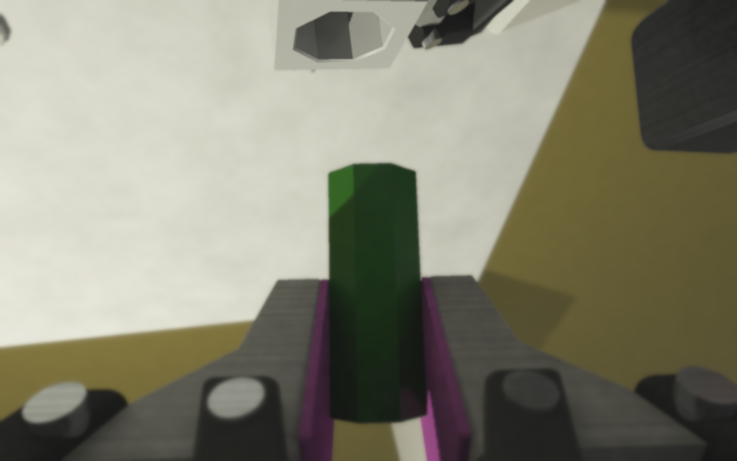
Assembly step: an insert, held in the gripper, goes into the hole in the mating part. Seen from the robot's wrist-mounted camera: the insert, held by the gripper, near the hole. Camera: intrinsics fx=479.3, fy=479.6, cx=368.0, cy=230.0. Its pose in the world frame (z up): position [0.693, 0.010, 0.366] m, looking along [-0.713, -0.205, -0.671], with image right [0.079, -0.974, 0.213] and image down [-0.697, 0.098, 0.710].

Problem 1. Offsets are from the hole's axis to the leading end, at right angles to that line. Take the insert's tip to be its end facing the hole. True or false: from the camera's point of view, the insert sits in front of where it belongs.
True
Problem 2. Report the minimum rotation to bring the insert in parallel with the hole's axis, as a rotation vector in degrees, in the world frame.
[5, -4, 4]
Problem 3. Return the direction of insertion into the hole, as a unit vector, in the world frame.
[0.61, 0.00, -0.80]
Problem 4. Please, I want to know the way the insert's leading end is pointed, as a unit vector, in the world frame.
[0.55, -0.11, -0.83]
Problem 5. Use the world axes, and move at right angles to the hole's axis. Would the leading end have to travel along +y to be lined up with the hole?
yes
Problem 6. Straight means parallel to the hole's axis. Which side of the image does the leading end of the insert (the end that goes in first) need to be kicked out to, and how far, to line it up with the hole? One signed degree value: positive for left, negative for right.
5.4°
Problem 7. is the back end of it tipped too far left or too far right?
left
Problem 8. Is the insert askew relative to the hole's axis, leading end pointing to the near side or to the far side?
far side
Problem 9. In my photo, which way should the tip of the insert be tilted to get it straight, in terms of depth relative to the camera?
Toward the camera
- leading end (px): [371, 176]
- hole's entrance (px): [343, 39]
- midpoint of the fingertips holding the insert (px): [375, 343]
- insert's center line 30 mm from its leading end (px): [377, 389]
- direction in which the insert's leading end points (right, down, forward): [-0.02, -0.98, 0.19]
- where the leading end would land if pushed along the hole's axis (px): [353, 32]
